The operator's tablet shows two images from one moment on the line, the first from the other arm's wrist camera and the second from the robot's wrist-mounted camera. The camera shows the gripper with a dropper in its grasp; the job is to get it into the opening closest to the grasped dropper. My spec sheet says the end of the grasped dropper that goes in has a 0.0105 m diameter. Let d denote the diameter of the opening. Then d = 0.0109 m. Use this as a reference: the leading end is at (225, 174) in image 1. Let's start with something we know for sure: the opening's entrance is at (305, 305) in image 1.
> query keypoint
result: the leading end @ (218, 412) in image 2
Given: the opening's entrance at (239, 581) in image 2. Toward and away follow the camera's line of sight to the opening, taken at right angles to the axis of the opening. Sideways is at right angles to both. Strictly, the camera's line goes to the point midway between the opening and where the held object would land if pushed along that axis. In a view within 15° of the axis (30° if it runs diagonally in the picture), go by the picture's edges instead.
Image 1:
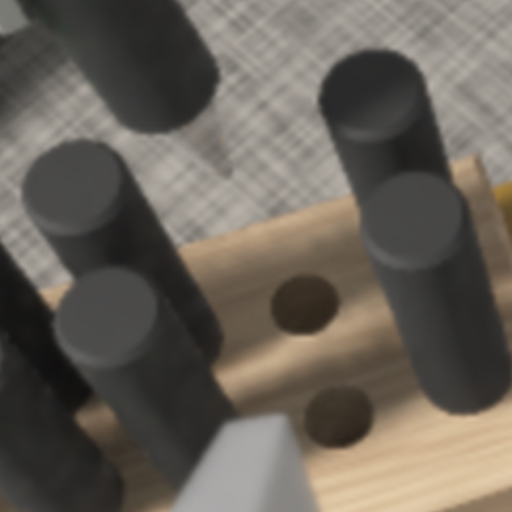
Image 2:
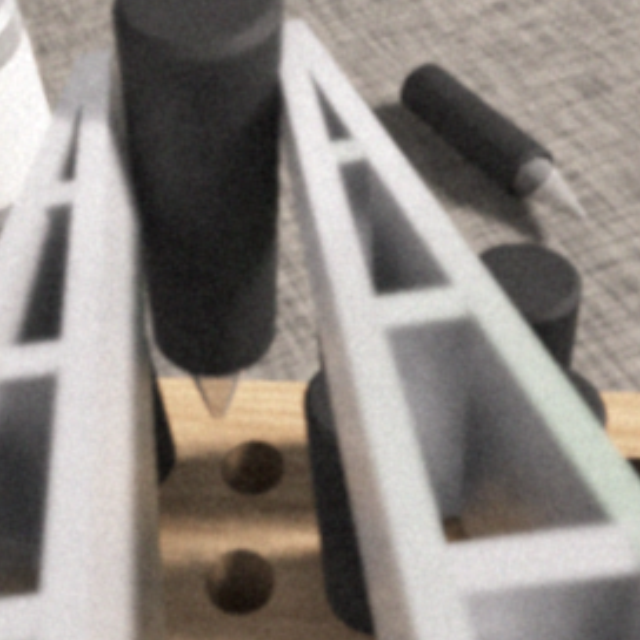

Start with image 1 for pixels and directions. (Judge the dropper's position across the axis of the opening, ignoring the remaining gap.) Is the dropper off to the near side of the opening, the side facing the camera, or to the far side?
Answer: near
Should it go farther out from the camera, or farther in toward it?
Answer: Farther out from the camera, 1 mm.
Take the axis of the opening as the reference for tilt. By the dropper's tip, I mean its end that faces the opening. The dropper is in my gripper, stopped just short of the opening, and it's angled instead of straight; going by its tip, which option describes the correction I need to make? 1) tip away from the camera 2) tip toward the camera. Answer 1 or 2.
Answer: 1
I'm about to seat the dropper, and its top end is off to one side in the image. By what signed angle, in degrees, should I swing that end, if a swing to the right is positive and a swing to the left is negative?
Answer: 6°
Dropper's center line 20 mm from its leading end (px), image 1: (162, 83)
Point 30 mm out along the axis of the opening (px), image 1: (256, 204)
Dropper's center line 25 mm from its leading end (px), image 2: (212, 294)
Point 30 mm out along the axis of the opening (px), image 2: (214, 470)
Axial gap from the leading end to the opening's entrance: 41 mm
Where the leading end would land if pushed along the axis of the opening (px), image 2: (251, 573)
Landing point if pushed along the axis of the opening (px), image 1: (296, 316)
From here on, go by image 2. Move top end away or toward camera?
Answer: away
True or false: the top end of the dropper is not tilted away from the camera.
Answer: True
